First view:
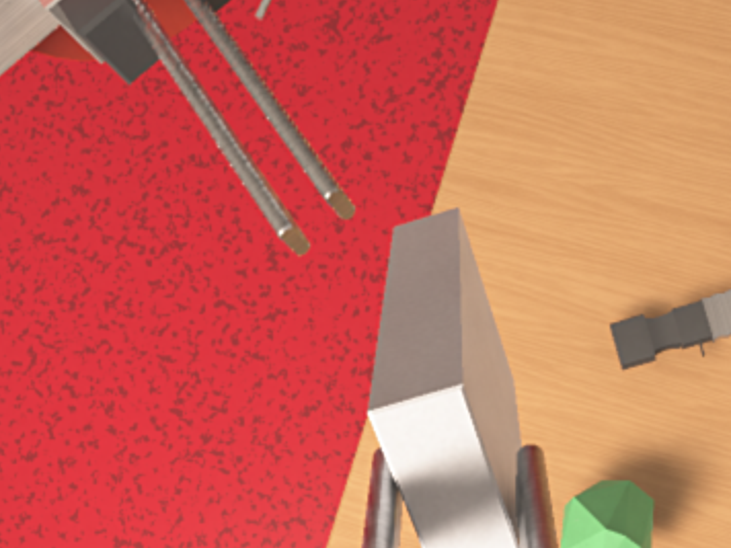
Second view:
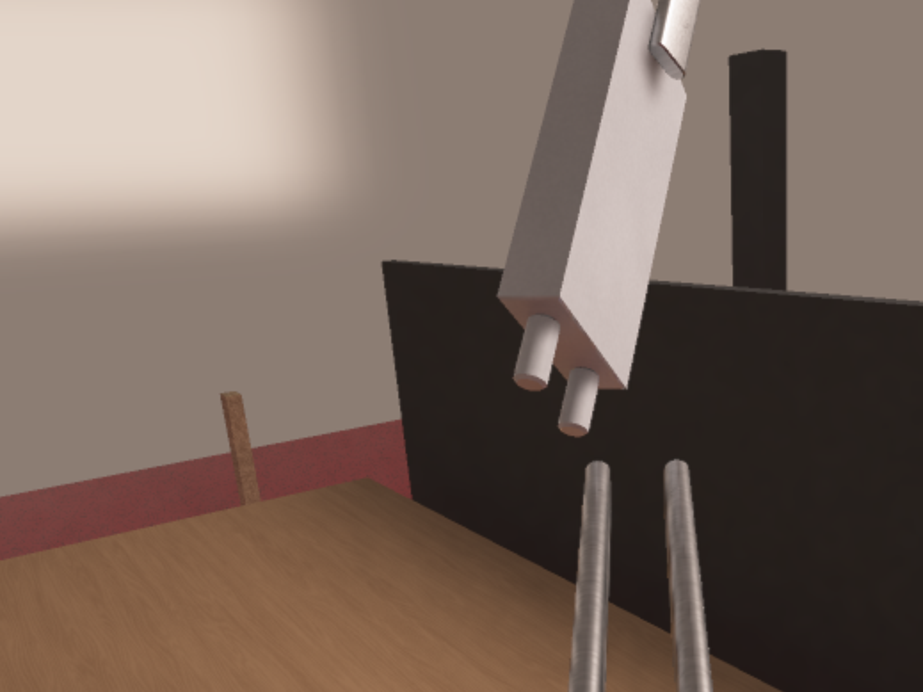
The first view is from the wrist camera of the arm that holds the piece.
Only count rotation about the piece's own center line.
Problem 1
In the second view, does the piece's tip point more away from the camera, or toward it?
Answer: toward

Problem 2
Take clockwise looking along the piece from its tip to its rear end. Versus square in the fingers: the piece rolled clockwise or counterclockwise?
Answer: clockwise
